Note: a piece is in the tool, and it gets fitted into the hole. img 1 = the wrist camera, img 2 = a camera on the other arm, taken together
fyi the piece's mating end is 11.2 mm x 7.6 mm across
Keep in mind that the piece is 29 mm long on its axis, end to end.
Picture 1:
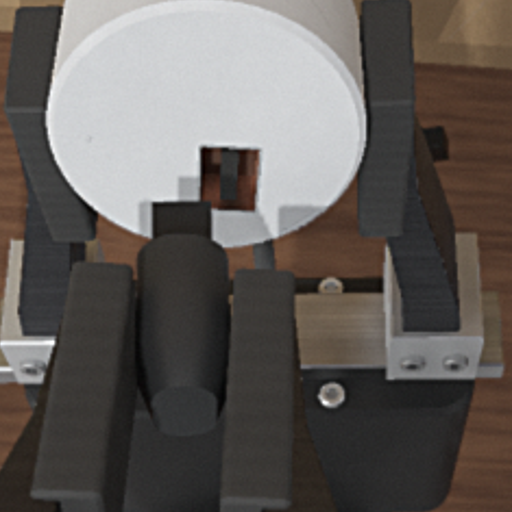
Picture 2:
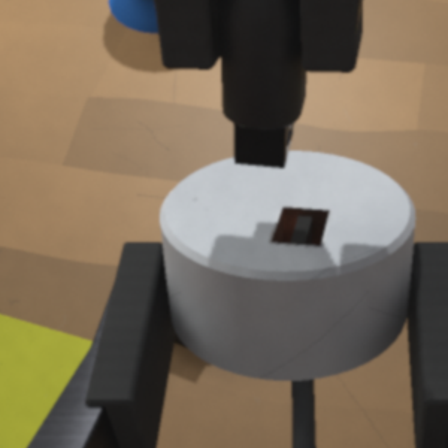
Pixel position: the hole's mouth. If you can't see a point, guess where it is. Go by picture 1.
x=228, y=179
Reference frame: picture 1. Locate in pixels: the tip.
x=182, y=229
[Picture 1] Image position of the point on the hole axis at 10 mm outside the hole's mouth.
x=227, y=231
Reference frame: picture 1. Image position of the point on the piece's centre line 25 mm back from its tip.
x=184, y=386
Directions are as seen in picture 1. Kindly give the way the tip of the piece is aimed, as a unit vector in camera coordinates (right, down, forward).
[-0.05, -0.84, 0.54]
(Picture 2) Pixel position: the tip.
x=264, y=148
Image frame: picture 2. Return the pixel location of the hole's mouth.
x=301, y=226
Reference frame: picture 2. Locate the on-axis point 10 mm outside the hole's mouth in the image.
x=300, y=169
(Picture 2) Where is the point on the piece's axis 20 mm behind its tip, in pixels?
x=265, y=21
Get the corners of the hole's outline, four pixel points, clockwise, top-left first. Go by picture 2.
x=282, y=206, x=330, y=210, x=321, y=246, x=270, y=242
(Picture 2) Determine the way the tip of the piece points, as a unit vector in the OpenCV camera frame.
[-0.06, 0.76, 0.65]
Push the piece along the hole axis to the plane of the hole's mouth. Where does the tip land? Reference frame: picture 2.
x=267, y=216
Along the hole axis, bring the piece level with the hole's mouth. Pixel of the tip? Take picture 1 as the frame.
x=186, y=166
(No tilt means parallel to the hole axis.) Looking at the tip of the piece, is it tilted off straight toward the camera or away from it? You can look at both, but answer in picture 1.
Toward
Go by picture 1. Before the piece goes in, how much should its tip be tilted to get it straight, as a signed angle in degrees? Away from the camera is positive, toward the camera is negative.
+4°
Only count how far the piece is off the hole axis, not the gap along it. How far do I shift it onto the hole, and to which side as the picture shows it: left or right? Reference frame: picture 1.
6 mm to the right
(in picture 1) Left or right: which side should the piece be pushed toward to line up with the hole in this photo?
right
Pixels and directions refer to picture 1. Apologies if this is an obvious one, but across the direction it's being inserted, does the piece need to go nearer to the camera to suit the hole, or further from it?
further
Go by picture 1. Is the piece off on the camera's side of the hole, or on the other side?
the camera's side
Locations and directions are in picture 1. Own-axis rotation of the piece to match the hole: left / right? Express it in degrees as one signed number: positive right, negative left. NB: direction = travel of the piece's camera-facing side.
+2
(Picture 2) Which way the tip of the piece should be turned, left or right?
It should be turned to the right.
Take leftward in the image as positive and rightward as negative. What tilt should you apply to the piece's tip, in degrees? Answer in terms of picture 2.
-2°
